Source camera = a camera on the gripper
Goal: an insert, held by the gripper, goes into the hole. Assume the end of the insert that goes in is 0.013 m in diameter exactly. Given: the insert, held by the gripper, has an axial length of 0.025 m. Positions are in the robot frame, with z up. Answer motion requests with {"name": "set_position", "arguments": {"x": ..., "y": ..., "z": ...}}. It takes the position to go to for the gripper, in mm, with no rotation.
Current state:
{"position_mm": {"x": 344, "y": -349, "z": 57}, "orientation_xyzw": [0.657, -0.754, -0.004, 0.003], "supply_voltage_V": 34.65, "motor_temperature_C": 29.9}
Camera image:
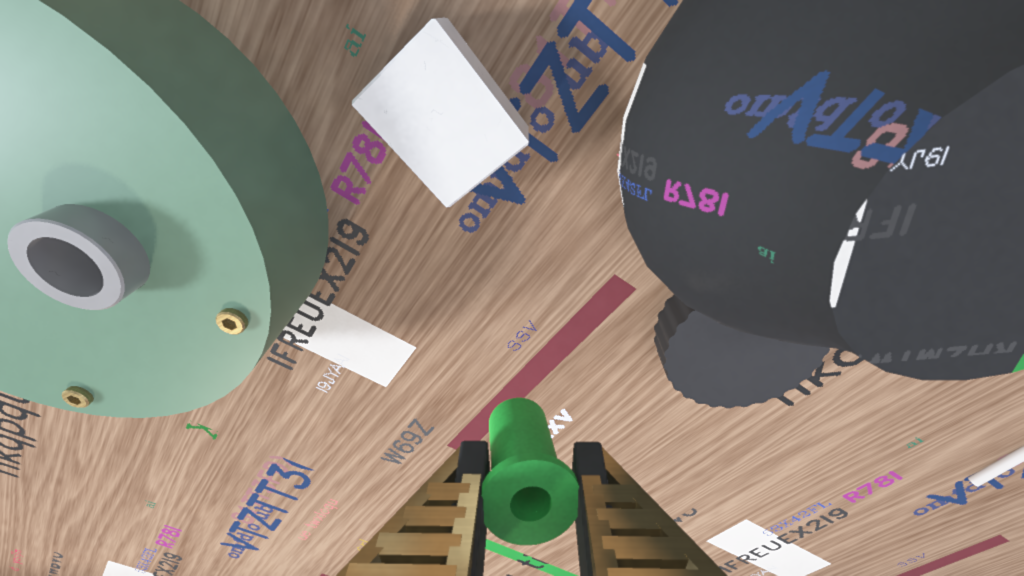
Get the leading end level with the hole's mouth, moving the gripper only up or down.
{"name": "set_position", "arguments": {"x": 344, "y": -349, "z": 53}}
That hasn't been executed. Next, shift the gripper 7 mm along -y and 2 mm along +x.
{"name": "set_position", "arguments": {"x": 346, "y": -356, "z": 57}}
